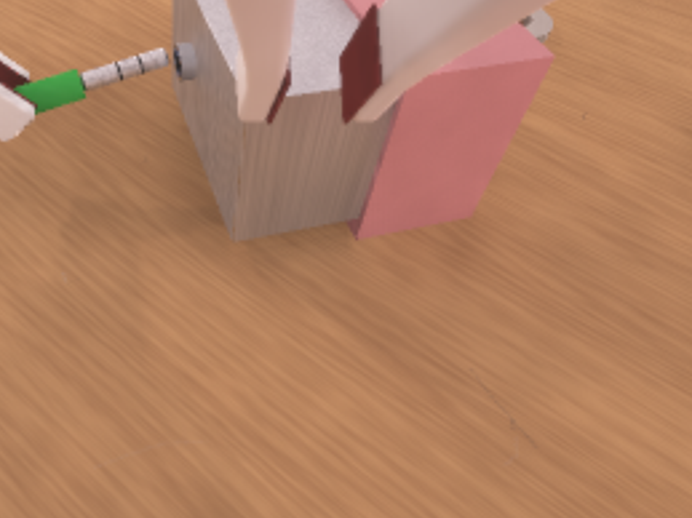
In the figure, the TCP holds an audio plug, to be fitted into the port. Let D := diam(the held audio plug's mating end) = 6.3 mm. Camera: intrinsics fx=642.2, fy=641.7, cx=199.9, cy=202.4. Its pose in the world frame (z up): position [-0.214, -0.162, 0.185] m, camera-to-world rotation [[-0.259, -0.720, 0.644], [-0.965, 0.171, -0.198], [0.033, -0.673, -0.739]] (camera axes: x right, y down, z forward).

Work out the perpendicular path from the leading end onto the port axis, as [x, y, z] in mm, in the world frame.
[-2.8, 0.0, -1.1]

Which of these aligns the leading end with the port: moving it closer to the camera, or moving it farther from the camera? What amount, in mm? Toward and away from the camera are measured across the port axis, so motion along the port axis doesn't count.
Unclear from this view: somewhere between 8.0 mm closer and 11.0 mm farther. I'd look again from closer, or from another side.

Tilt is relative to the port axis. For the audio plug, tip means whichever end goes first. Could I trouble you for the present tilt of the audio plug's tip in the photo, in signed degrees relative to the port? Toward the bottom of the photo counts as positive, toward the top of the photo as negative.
-10°

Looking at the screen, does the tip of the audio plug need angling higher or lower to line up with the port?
Lower

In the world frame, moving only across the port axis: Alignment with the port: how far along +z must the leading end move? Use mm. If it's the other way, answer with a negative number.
-1.1
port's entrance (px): (177, 62)
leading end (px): (166, 56)
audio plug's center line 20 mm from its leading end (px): (110, 74)
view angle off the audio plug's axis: 82°
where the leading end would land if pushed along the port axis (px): (175, 55)
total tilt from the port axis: 10°
